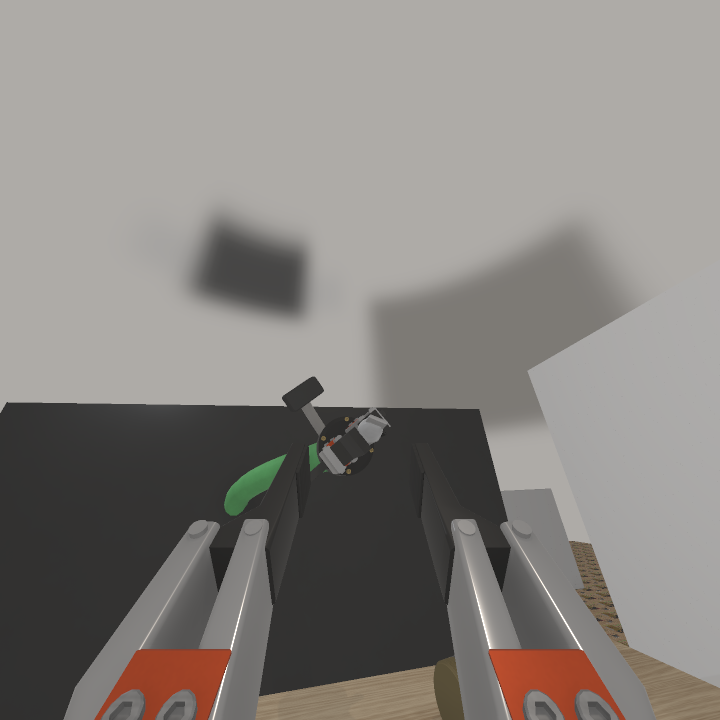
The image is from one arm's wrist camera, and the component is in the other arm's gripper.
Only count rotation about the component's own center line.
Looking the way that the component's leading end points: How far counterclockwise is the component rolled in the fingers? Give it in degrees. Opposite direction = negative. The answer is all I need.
-28.0
